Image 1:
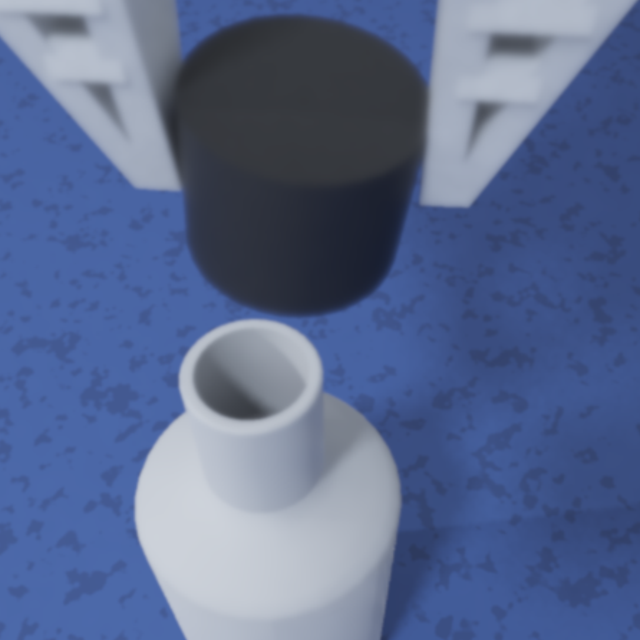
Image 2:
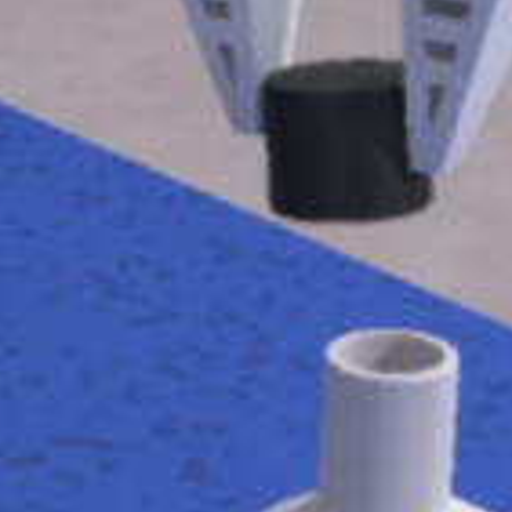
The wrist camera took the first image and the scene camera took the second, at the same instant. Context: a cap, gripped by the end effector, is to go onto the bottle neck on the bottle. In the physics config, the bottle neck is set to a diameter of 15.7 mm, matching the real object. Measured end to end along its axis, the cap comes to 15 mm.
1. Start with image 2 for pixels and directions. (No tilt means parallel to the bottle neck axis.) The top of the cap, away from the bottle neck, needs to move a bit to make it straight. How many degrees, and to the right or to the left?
4° to the right
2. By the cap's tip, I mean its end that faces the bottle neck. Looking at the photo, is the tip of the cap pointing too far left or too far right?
It's pointing too far right.
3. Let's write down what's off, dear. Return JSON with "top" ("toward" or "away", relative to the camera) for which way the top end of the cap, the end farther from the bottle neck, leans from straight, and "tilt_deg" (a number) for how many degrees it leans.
{"top": "away", "tilt_deg": 6}
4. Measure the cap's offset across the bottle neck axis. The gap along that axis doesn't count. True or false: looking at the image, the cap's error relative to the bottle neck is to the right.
False
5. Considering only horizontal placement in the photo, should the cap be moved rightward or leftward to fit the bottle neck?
It should be moved rightward.
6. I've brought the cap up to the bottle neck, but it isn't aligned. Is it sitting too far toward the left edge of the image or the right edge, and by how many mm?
The left edge, 6 mm
